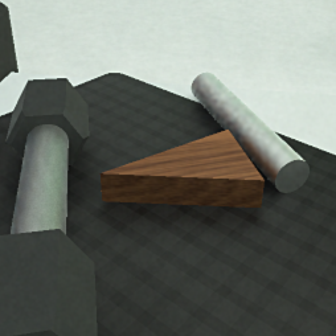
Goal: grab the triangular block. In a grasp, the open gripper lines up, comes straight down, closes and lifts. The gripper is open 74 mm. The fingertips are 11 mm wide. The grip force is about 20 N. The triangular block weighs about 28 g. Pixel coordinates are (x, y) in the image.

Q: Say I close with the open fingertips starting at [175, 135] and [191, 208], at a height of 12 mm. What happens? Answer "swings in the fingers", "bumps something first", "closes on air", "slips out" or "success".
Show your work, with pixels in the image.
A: Way in: clear.
The fingers overlap it by 7 mm from their tips.
Width at the pads: 35 mm
Once gripped, the pads press on it about 20° from head-on.
Weight: about 28 g
Center of mass: [198, 172], 9 mm horizontally from the middle of where it's gripped
The pads can hold that.
Answer: success
